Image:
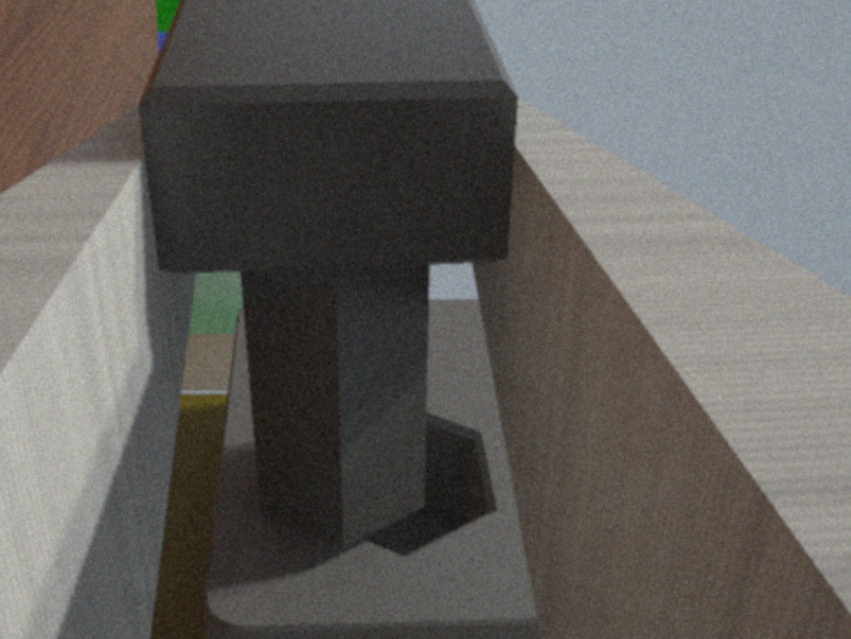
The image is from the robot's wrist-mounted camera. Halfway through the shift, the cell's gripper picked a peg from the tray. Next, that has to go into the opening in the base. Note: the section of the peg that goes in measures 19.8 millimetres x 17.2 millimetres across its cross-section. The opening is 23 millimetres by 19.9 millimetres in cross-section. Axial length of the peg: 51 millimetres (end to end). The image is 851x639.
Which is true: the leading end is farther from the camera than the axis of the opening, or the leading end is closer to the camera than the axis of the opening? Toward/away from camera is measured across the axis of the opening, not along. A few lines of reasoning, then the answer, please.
Leading end at (341, 476), opening at (395, 470)
Gap along the axis ≈ 2.2 mm
Pushed straight in, it lands at (341, 491)
Its miss has a component of 24.1 px closer to the camera
Scale that way ≈ 6.54 px/mm
Offset = 24.1 / 6.54 = 3.7 mm
Answer: Closer

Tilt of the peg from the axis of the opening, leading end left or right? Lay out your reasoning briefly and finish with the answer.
Leading end at (341, 476)
50 mm back along its center line: (329, 40)
If it were straight, that would be at (361, 41)
The difference has a component of 31.8 px left
At about 11.7 px/mm, that's 31.8 / 11.7 = 2.7 mm
Its tail end leans asin(2.7 / 50) = 3° that way, so its leading end points right
Answer: Right

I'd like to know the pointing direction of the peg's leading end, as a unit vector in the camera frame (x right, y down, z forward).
[-0.01, 0.88, 0.47]

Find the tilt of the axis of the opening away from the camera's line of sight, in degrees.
46°
